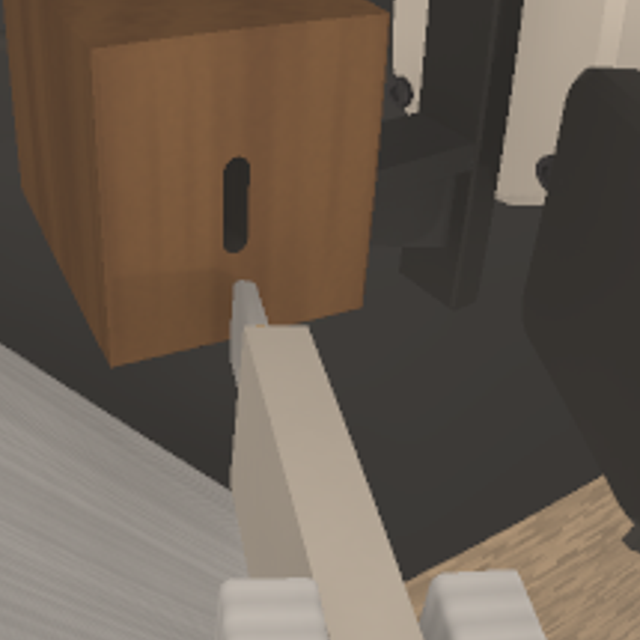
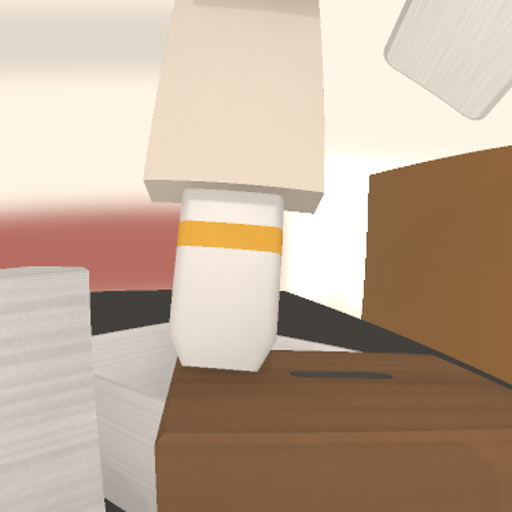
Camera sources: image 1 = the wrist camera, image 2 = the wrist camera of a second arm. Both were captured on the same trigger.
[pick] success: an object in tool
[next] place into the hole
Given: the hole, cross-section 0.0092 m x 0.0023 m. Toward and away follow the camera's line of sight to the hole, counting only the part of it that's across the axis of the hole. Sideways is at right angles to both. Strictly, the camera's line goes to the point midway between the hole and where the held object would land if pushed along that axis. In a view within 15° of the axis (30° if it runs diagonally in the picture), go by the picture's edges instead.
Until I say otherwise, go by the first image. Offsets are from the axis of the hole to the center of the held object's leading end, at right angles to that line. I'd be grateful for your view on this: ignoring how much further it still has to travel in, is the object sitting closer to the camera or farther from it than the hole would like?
farther
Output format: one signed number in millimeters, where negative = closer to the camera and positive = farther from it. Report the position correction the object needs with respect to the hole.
-9
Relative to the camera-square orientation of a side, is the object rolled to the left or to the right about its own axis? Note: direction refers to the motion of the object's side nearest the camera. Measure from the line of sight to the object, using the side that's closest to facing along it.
Right
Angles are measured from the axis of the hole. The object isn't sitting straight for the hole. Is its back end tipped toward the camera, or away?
Toward
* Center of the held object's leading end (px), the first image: (239, 309)
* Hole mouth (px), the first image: (236, 206)
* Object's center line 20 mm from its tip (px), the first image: (278, 449)
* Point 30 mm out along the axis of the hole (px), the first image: (427, 430)
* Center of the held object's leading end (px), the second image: (219, 368)
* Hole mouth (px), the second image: (342, 374)
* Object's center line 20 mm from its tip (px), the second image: (237, 146)
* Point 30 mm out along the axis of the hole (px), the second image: (344, 35)
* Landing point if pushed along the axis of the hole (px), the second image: (219, 374)
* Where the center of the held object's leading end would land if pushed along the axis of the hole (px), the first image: (237, 307)
